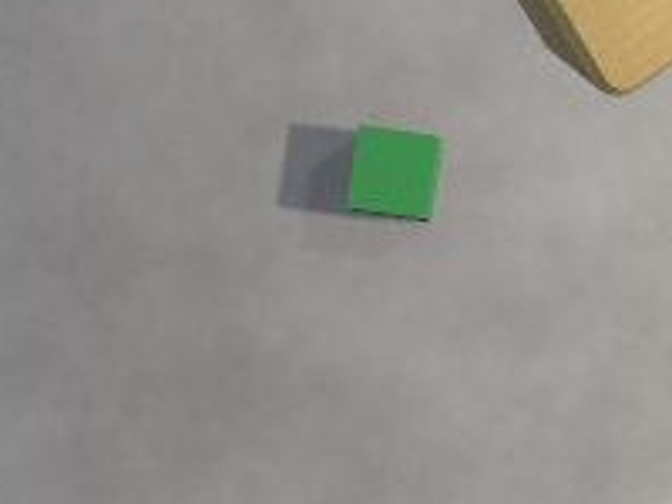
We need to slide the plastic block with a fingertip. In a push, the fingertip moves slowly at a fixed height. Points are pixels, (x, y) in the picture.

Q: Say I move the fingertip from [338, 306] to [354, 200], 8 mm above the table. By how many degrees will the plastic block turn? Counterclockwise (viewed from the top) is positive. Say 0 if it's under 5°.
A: -22
